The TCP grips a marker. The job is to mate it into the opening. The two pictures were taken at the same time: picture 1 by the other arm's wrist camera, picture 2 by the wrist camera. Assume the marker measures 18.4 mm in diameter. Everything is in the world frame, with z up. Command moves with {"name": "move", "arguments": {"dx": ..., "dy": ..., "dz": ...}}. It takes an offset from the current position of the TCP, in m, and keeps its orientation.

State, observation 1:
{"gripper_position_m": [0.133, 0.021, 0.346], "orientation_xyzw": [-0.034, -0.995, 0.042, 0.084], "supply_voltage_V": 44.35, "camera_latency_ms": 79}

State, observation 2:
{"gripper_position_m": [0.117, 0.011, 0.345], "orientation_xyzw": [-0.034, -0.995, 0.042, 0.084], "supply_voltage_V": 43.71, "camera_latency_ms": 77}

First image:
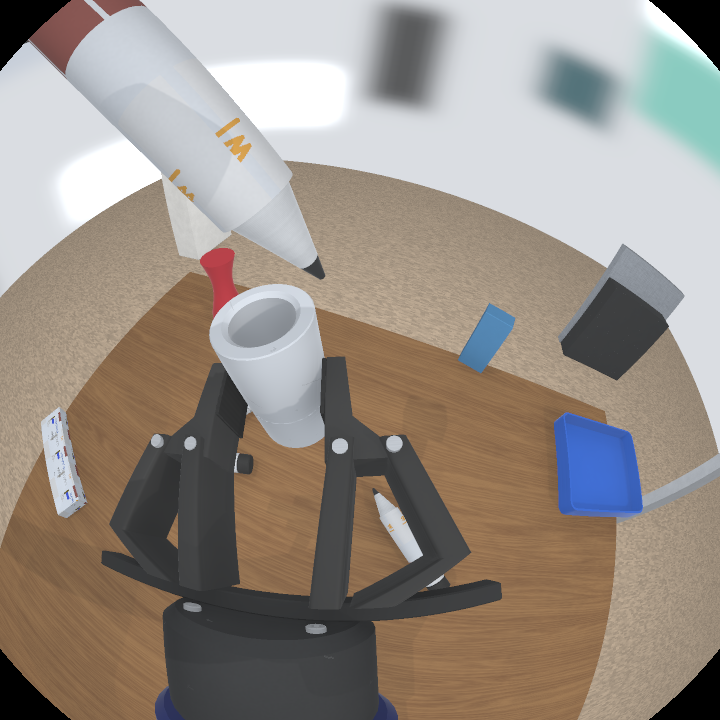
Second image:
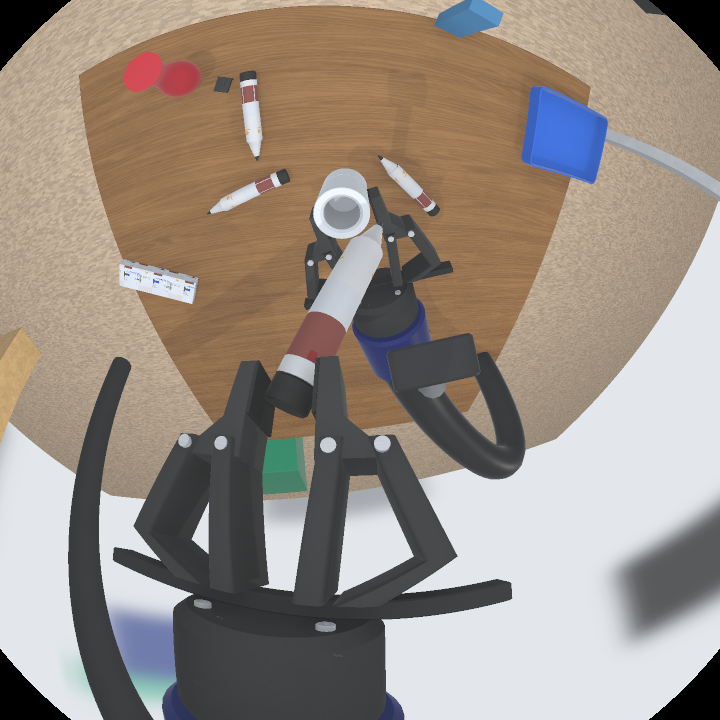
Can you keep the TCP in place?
{"name": "move", "arguments": {"dx": 0.000, "dy": 0.000, "dz": 0.000}}

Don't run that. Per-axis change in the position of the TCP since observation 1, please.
[-0.016, -0.010, -0.001]
